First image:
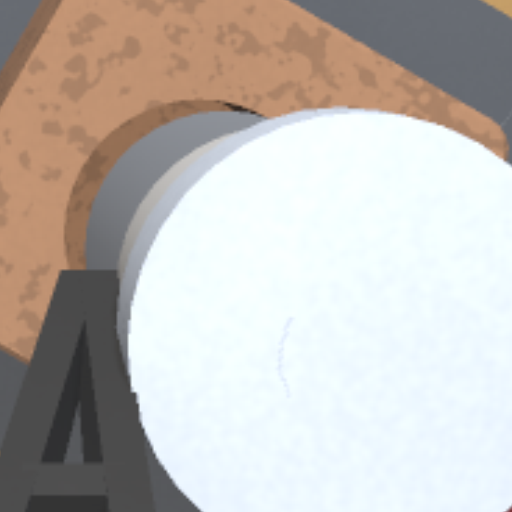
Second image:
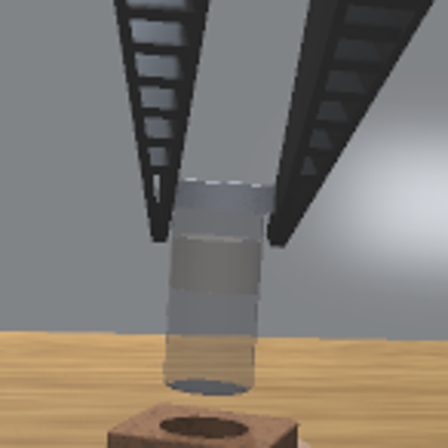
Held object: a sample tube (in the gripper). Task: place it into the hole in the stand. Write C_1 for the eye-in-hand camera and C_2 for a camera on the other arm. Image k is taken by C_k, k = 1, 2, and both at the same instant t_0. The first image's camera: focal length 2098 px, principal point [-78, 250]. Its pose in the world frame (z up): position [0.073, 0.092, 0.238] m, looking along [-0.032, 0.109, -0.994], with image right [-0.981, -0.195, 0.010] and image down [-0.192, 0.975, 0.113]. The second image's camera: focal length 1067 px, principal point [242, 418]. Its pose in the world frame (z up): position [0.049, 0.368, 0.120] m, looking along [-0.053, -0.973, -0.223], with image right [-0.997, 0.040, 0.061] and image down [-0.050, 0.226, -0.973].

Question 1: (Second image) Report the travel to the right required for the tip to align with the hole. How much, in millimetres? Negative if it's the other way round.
0

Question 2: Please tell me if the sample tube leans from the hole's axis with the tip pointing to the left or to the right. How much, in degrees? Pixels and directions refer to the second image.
0 degrees
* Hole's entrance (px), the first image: [197, 233]
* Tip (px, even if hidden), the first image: [219, 246]
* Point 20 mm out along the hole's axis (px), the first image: [234, 260]
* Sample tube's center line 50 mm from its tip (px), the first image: [356, 342]
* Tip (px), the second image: [208, 387]
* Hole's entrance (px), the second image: [204, 426]
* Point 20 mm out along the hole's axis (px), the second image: [208, 348]
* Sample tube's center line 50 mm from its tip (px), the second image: [220, 183]
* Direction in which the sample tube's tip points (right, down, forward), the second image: [-0.07, 0.97, 0.22]
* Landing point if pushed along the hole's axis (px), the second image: [205, 426]
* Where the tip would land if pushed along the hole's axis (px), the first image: [201, 233]
